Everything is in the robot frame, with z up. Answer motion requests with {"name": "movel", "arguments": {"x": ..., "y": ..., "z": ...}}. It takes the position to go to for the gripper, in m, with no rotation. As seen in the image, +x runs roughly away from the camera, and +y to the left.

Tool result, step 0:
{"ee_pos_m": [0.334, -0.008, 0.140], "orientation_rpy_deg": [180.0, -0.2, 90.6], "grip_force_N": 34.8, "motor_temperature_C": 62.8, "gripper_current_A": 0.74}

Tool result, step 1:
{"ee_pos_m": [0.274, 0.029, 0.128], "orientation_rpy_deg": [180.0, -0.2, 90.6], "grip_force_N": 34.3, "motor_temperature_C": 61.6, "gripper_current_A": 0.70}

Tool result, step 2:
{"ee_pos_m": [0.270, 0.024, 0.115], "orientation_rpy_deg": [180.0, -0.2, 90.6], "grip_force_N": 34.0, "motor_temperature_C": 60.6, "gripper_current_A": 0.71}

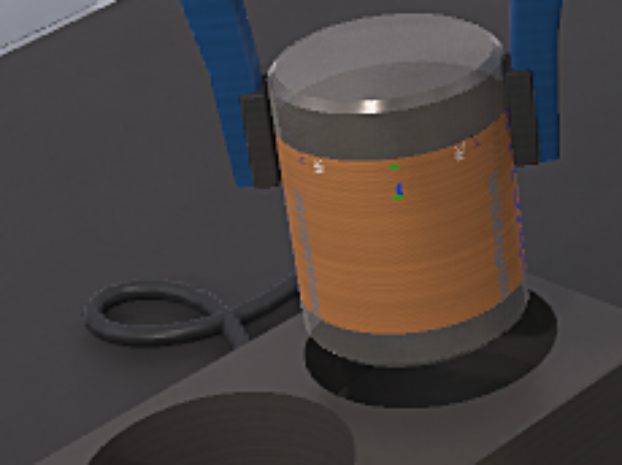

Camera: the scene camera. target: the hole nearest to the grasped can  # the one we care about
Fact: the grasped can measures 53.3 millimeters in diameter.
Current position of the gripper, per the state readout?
[0.270, 0.024, 0.115]

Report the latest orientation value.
[180.0, -0.2, 90.6]

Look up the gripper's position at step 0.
[0.334, -0.008, 0.140]
